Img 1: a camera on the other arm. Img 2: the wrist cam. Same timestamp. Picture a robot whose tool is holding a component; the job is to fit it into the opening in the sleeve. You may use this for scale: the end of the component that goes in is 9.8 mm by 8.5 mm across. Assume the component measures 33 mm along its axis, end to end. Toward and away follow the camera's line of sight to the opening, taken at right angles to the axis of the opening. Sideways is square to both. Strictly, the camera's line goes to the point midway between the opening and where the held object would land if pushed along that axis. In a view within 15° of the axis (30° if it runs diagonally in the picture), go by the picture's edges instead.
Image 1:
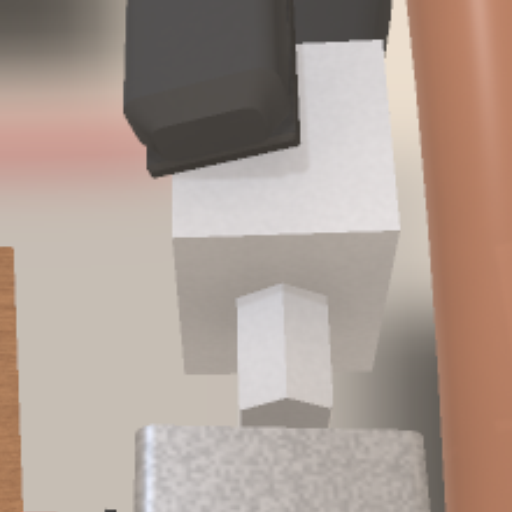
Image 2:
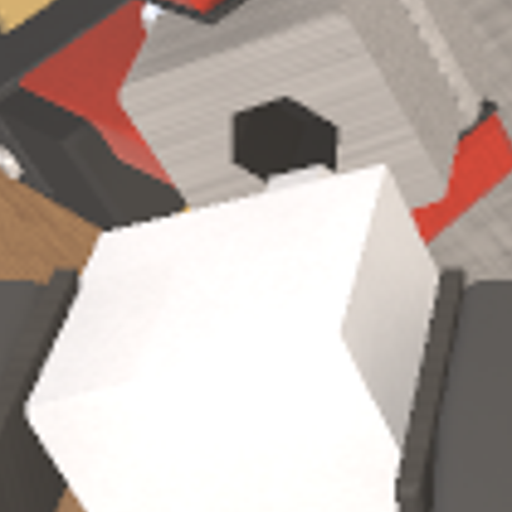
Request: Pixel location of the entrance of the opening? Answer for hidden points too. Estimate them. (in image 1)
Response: [264, 487]
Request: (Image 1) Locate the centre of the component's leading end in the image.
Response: [285, 420]
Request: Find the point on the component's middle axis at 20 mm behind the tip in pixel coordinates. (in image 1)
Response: [278, 239]
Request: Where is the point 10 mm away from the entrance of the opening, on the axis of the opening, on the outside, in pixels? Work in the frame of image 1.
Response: [261, 385]
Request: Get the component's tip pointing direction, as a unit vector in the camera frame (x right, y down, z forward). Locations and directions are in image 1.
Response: [-0.03, 0.90, -0.44]
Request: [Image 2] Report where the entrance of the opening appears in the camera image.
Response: [284, 144]
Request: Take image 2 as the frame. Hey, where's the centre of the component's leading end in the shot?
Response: [314, 204]
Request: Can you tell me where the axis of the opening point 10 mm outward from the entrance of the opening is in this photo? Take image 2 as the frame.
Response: [262, 207]
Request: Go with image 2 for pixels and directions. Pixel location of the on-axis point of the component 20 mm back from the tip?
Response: [268, 349]
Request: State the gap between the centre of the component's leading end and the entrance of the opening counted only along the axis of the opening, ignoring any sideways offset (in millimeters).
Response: 8.3
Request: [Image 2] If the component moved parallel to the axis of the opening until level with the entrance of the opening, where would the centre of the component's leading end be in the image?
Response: [331, 153]
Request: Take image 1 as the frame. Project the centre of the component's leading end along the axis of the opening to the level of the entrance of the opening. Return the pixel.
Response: [288, 503]
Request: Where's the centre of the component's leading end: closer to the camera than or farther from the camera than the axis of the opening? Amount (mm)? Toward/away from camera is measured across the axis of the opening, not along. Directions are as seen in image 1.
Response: 3.9 mm farther
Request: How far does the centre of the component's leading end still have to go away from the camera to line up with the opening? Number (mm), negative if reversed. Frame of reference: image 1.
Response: -3.9
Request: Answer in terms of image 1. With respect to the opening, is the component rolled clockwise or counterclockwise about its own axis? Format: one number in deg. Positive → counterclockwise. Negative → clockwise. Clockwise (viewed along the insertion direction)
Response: -5
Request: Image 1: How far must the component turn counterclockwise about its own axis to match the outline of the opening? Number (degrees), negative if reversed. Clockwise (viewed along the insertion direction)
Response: 5
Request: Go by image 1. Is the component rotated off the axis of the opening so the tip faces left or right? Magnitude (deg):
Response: 0 deg
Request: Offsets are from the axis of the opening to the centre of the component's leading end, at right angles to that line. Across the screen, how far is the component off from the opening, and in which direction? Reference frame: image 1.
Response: 2.0 mm to the right
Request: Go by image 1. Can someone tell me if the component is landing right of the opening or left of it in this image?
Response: It's landing right of it.
